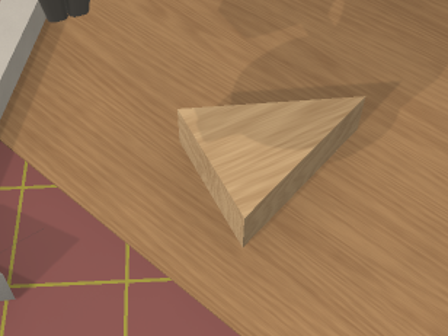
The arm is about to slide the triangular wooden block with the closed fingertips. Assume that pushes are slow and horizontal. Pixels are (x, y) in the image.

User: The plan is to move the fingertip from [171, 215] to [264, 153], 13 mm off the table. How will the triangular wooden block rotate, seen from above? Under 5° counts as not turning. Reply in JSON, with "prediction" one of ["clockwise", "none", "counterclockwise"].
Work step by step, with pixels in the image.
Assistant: In the image, it goes mostly right.
The center of mass is at [262, 154].
The push's line passes through the center of mass.
Pushing right, through the center of mass, slides it with almost no turn.
Answer: {"prediction": "none"}
